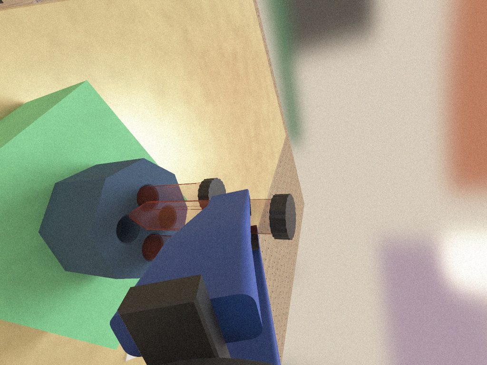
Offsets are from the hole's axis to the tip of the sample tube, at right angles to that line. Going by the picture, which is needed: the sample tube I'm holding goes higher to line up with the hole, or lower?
lower

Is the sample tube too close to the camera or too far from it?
Too close

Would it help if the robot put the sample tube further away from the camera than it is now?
Yes
